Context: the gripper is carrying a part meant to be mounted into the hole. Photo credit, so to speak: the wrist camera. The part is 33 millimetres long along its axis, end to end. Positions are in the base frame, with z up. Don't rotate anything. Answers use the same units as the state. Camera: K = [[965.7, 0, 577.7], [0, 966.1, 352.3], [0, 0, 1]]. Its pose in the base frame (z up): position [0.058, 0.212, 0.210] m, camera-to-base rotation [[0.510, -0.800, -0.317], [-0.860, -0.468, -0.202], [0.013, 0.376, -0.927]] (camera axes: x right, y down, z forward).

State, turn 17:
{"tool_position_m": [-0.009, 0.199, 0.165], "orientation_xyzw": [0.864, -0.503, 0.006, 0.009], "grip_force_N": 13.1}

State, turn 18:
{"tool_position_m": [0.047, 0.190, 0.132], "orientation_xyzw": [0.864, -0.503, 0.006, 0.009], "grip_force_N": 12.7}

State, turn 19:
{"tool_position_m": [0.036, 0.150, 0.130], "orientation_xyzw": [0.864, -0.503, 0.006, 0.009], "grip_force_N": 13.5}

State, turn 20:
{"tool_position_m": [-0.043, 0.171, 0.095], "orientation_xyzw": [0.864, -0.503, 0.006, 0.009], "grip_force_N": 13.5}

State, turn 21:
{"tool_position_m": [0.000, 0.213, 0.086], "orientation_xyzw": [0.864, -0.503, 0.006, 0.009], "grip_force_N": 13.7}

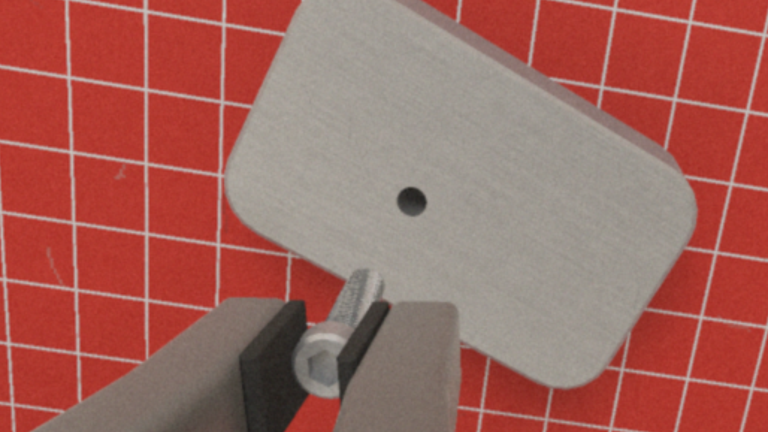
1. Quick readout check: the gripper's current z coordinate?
0.086
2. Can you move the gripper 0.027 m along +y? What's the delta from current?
[0.000, 0.027, 0.000]
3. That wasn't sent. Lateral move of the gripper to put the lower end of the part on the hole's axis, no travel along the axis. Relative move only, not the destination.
[-0.001, 0.001, 0.000]
